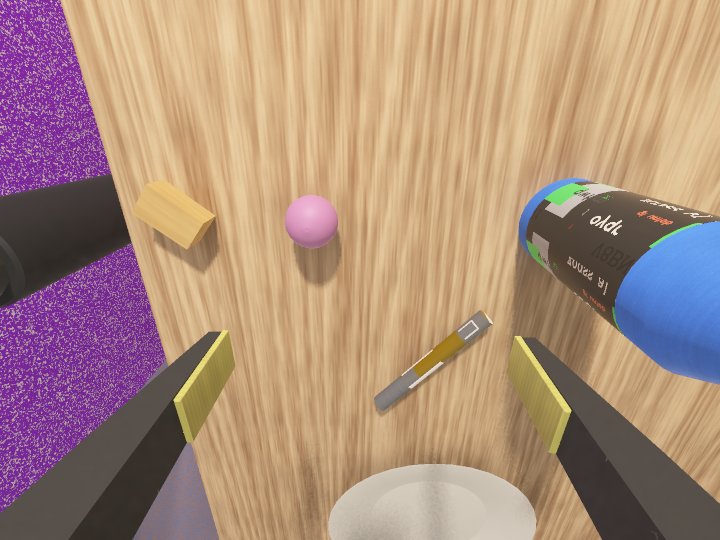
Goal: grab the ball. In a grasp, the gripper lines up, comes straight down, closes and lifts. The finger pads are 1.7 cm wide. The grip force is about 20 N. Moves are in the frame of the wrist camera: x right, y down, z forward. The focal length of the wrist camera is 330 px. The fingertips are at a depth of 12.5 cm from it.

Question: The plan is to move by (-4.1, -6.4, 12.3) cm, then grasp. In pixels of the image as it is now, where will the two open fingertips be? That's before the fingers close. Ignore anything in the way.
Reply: (241, 225) and (380, 226)

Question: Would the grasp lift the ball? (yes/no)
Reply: yes

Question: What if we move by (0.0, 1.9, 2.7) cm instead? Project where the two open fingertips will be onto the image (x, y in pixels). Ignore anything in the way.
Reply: (254, 375) and (483, 381)

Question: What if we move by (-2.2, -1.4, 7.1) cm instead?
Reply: (240, 297) and (417, 299)
